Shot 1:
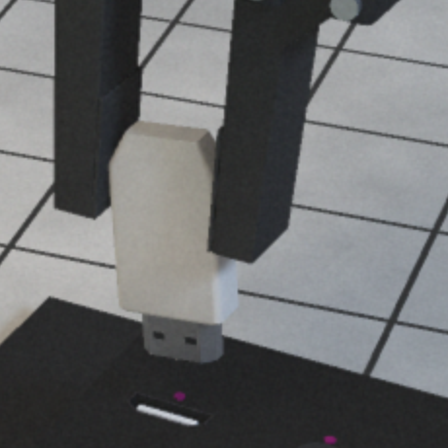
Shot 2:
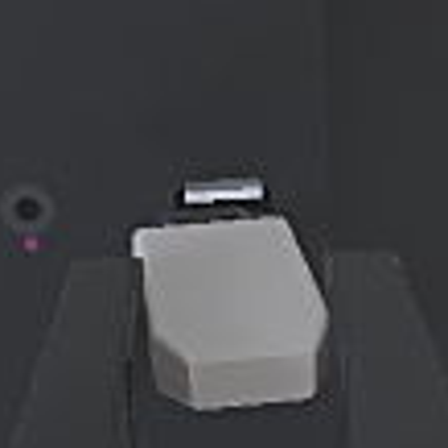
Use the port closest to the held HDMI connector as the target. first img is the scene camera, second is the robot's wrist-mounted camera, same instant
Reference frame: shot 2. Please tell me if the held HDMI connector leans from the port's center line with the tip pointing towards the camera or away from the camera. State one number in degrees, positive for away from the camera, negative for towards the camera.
0

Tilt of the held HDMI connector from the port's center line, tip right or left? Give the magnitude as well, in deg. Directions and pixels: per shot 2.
Left, 8°

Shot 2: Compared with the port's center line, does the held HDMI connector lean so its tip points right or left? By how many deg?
Left, 8°

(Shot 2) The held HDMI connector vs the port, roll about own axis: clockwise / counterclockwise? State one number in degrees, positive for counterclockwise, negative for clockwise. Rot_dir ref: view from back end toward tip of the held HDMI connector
-2

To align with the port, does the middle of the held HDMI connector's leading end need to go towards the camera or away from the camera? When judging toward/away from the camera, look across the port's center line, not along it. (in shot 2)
Away

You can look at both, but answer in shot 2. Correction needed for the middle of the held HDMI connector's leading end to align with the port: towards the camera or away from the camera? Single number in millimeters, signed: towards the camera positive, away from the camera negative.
-2.0

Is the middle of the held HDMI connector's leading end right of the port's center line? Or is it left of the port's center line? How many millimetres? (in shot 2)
Left, 2.8 mm

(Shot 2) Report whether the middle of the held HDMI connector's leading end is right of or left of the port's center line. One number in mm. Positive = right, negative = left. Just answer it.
-2.8

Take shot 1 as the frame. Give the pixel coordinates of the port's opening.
[167, 411]

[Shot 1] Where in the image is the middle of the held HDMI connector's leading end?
[181, 354]

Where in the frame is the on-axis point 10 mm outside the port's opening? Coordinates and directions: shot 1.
[171, 363]

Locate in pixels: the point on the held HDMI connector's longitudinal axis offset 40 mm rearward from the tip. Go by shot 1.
[167, 145]

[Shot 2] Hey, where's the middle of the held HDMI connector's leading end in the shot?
[202, 223]

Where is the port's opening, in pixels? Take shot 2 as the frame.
[222, 197]

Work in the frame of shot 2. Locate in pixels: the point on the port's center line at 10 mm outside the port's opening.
[222, 225]

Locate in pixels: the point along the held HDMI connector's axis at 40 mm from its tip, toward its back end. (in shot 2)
[249, 370]

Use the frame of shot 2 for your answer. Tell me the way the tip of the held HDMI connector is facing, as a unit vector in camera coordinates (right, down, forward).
[-0.14, -0.48, 0.87]

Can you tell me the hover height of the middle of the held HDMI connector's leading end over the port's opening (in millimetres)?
14.0 mm

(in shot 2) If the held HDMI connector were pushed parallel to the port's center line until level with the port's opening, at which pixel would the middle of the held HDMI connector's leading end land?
[203, 184]

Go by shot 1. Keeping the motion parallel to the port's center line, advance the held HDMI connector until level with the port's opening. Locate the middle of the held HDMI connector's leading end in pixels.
[176, 421]

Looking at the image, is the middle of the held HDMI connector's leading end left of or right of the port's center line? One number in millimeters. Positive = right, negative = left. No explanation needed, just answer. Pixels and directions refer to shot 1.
1.7

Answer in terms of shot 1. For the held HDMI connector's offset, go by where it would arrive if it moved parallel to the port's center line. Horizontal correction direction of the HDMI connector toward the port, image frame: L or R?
L
